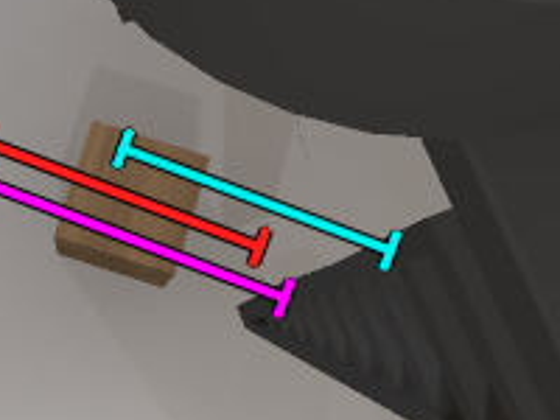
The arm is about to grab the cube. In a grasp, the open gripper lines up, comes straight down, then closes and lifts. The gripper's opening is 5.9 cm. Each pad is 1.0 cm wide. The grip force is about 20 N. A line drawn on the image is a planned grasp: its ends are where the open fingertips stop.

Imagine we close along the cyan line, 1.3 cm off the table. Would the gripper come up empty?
Yes.
